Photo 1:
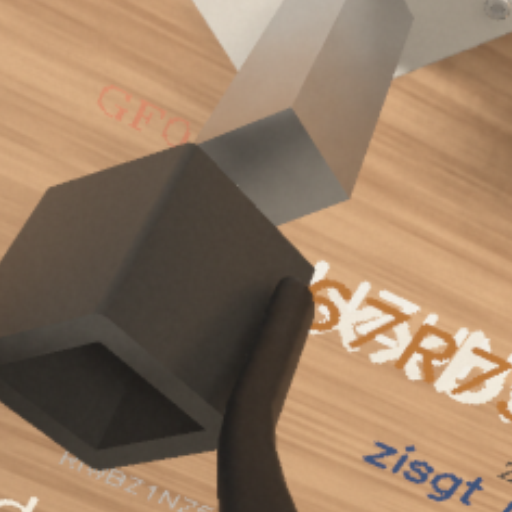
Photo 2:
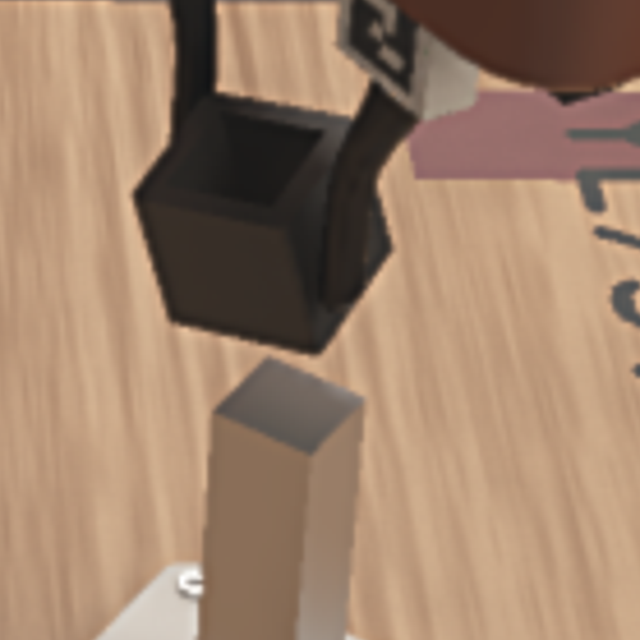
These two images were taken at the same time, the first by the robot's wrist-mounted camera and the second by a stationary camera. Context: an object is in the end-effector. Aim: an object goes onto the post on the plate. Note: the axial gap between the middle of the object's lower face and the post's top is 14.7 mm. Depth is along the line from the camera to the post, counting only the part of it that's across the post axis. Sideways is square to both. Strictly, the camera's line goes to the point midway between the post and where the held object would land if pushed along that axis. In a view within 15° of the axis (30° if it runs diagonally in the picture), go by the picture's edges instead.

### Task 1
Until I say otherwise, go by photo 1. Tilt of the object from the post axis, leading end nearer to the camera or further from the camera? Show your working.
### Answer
If it were straight, the object would be seen about 40° from end-on
It's seen about 55° from end-on
Its back end leans 55 - 40 = 15° further from the camera, so its leading end points nearer to the camera
So: nearer

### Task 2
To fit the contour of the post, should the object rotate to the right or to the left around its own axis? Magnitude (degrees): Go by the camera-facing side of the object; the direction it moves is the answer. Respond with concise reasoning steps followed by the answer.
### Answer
Across its leading end, its midline runs from (116, 163) to (245, 289)
Matched to the post, that would run from (119, 162) to (242, 289)
So it's rolled about 2° to the left
So: right, 2°

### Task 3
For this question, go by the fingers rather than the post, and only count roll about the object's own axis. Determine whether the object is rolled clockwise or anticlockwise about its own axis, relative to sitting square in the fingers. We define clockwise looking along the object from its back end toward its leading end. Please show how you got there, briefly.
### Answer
Across its leading end, its midline runs from (116, 163) to (245, 289)
Square in the fingers, that would run from (161, 160) to (203, 290)
So it's rolled about 28° anticlockwise
So: anticlockwise
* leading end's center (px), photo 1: (183, 229)
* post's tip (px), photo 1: (270, 173)
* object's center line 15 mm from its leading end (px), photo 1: (126, 343)
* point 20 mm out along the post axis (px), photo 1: (221, 274)
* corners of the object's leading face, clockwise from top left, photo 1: (43, 187), (194, 138), (319, 270), (175, 306)
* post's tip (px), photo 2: (288, 404)
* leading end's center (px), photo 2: (281, 285)
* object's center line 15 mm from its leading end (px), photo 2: (256, 197)
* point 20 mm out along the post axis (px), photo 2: (298, 281)
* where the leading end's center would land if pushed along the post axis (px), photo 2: (274, 375)
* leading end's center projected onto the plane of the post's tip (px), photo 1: (223, 159)
